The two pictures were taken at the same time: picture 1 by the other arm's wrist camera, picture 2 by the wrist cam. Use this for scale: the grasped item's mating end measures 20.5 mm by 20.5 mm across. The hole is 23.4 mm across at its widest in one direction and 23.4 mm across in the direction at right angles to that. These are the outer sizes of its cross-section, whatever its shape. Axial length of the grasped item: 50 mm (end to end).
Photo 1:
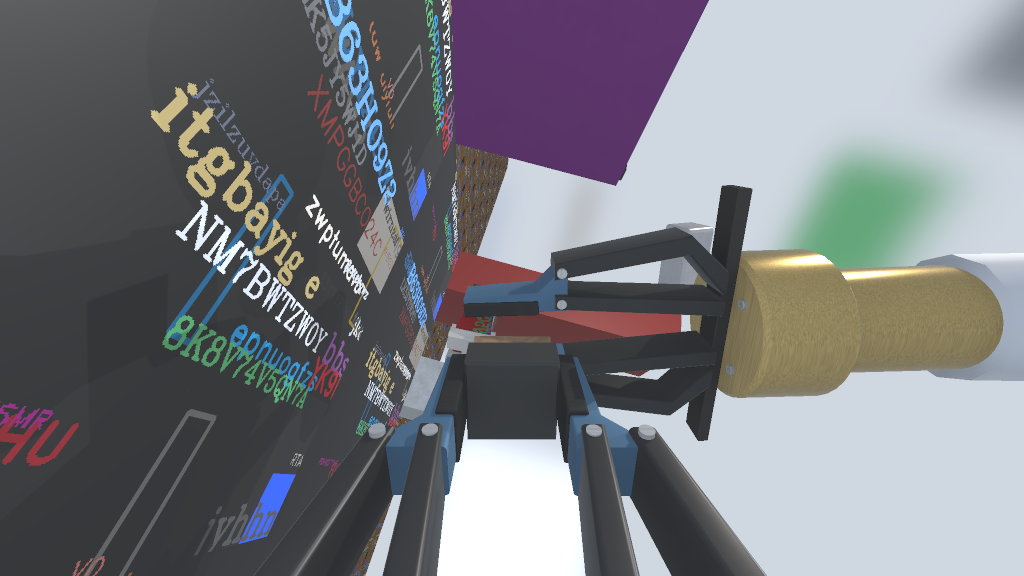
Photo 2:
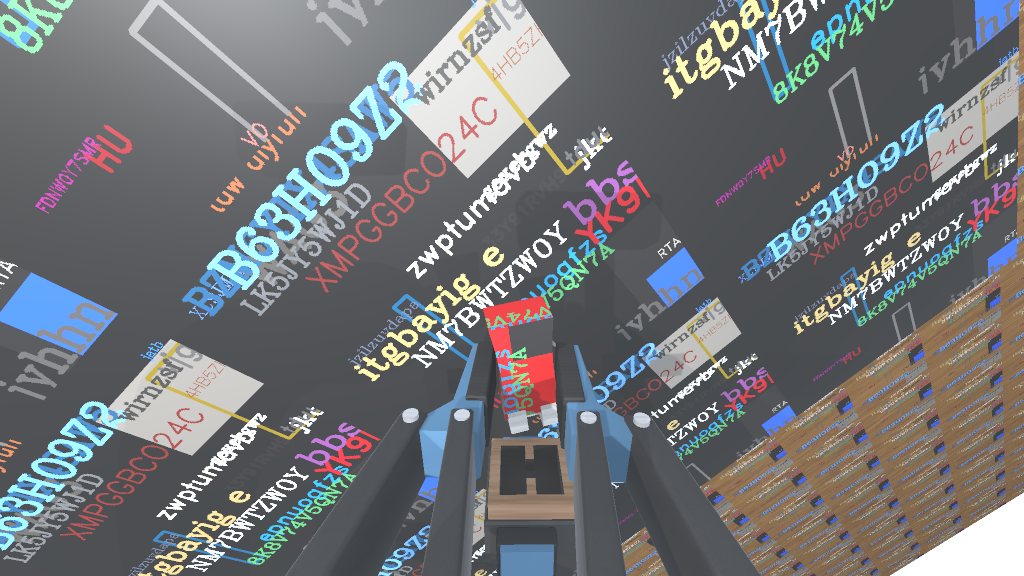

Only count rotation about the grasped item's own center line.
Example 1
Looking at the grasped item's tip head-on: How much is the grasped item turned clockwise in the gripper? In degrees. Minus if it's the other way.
13.1

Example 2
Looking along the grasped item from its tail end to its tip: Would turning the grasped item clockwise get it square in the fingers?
yes

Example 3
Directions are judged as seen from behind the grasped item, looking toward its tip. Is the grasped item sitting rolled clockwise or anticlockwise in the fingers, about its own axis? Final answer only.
anticlockwise

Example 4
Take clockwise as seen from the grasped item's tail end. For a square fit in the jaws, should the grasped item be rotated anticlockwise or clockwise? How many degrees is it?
clockwise, 13.1°
